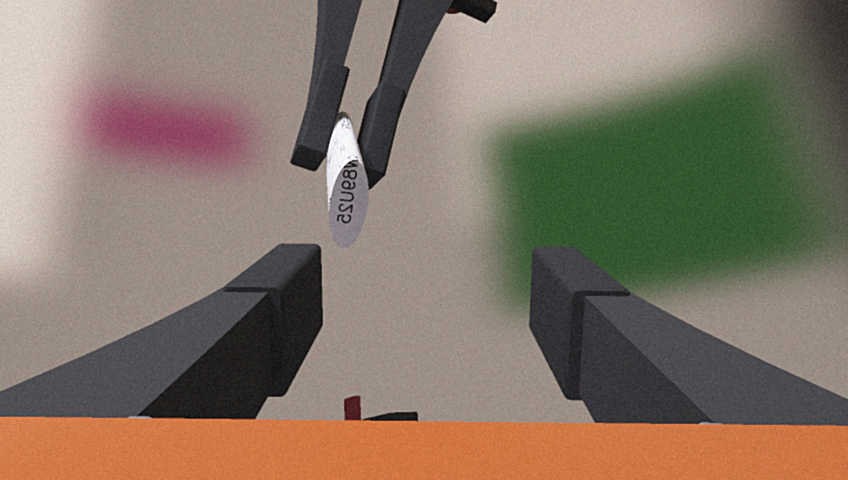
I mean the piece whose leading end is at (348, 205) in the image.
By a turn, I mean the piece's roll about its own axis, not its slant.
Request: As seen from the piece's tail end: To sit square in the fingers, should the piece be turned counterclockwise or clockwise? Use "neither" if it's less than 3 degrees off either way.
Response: counterclockwise
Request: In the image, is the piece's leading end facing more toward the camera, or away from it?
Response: toward
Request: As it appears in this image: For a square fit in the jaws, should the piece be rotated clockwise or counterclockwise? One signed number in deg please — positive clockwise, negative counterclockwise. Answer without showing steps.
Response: +13
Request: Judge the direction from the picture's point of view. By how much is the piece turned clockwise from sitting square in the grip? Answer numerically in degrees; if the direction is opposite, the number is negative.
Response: -13
